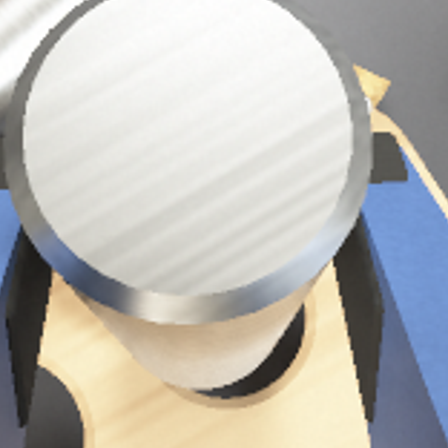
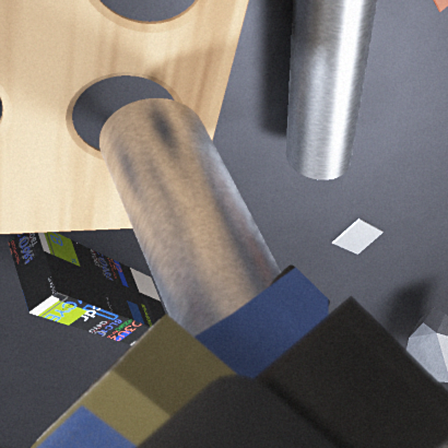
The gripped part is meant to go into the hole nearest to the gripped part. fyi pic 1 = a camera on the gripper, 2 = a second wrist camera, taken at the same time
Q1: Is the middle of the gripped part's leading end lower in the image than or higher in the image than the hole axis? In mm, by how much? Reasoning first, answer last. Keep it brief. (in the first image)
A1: Leading end at [199, 301], hole at [225, 314]
Gap along the axis ≈ 12.1 mm
Pushed straight in, it lands at [199, 309]
Its miss has a component of 4.7 px up in the image
Scale that way ≈ 5.22 px/mm
Offset = 4.7 / 5.22 = 0.9 mm
Answer: Higher, 0.9 mm

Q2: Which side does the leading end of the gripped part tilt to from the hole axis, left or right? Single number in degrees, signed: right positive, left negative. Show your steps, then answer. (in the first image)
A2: Leading end at [199, 301]
50 mm back along its center line: [196, 255]
If it were straight, that would be at [201, 255]
The difference has a component of 4.6 px left
At about 7.25 px/mm, that's 4.6 / 7.25 = 0.6 mm
Its rear end leans asin(0.6 / 50) = 1° that way, so its leading end points right
Answer: 1

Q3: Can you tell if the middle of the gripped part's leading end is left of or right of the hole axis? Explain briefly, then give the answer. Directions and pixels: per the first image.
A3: Leading end at [199, 301], hole at [225, 314]
Gap along the axis ≈ 12.1 mm
Pushed straight in, it lands at [199, 309]
Its miss has a component of 26.1 px left
Scale that way ≈ 5.14 px/mm
Offset = 26.1 / 5.14 = 5.1 mm
Answer: Left
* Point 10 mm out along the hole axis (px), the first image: [227, 308]
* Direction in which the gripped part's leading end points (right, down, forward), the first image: [0.02, 0.32, 0.95]
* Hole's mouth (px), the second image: [128, 120]
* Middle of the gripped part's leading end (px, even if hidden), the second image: [152, 136]
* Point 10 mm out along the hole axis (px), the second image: [137, 141]
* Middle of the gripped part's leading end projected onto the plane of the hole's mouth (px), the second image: [140, 110]
